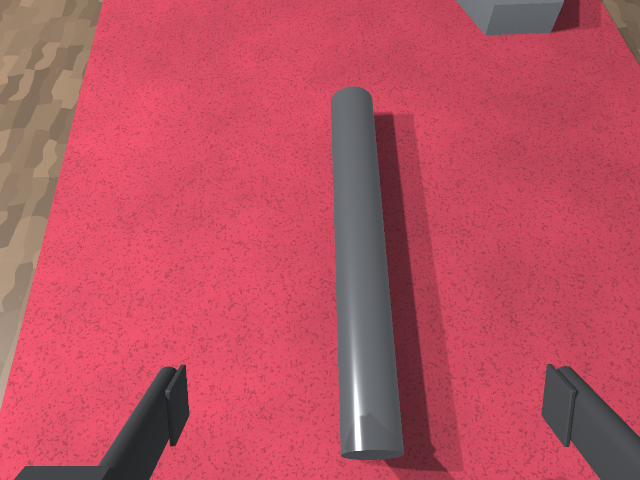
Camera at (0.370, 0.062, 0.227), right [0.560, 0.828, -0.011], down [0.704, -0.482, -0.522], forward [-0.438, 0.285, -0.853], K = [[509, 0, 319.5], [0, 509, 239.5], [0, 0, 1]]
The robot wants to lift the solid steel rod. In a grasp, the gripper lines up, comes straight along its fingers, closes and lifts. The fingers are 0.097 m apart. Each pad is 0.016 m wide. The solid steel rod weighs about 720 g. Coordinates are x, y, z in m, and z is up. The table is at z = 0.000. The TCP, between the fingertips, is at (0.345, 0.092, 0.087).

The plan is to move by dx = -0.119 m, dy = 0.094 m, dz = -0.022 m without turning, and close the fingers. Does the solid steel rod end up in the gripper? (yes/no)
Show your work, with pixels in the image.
Open fingertips: (266, 76) and (474, 74)
Their height above the table: 0.064 m
Way in: clear.
Between the pads: nothing. They close 0.049 m short of it.
Answer: no

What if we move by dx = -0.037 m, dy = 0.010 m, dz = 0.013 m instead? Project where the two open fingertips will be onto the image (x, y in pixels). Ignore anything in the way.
(152, 251) and (489, 250)

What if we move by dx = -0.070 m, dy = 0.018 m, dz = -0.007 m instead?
(151, 203) and (424, 202)
